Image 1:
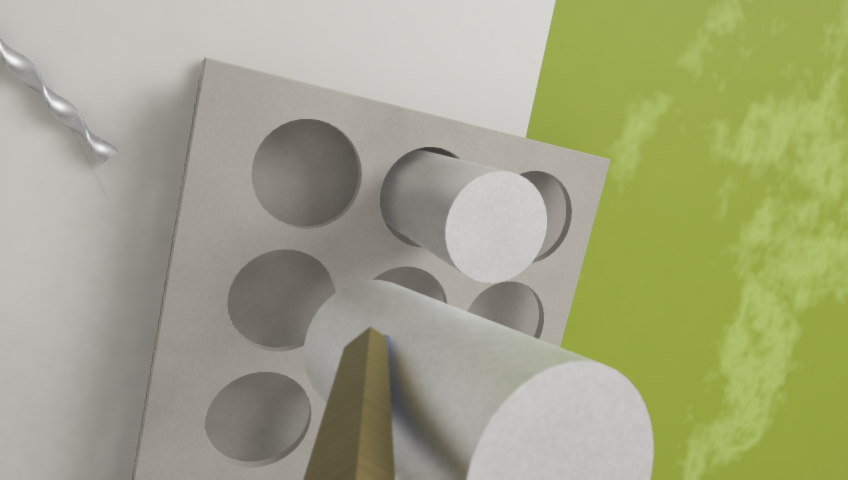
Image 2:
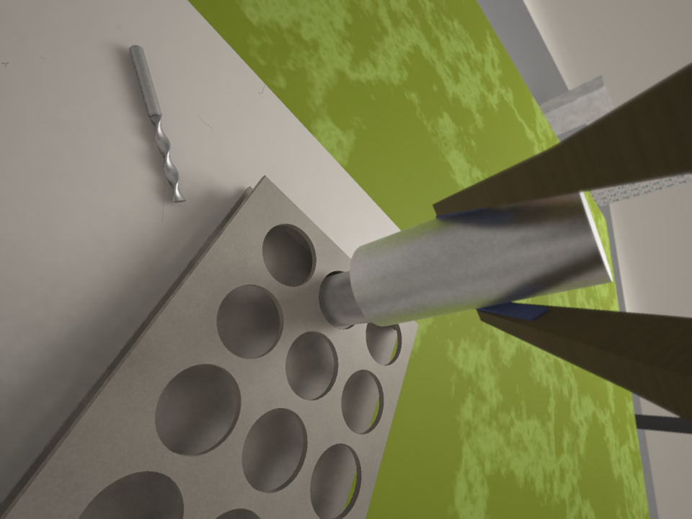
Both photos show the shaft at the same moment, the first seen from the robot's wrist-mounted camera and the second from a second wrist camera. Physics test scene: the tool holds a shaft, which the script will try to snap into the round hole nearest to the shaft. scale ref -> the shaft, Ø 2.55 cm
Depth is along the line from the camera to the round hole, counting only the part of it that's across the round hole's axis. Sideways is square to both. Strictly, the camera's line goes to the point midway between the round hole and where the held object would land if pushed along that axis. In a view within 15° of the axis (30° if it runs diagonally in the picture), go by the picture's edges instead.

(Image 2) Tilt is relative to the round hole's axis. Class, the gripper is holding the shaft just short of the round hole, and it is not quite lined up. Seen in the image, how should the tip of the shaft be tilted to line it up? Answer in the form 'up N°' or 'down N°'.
up 3°
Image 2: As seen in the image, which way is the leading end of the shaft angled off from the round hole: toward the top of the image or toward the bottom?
bottom
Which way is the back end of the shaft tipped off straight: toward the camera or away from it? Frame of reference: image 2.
The back end is tipped away from the camera.
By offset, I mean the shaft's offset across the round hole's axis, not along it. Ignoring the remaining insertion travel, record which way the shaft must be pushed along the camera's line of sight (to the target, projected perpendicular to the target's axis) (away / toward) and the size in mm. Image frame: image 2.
Toward, 11.2 mm
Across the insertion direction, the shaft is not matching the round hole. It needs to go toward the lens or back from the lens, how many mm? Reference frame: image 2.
Toward the lens, 11.2 mm.
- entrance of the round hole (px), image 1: [283, 301]
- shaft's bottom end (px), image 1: [369, 346]
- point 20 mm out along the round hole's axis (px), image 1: [296, 327]
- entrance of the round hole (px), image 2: [252, 320]
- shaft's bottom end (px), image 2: [376, 284]
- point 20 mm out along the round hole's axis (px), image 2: [280, 315]
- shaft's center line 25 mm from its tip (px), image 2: [453, 262]
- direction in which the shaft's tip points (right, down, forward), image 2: [-0.76, 0.27, 0.59]
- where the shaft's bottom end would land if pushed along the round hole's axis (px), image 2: [274, 306]
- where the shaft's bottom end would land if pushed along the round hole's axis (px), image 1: [310, 267]
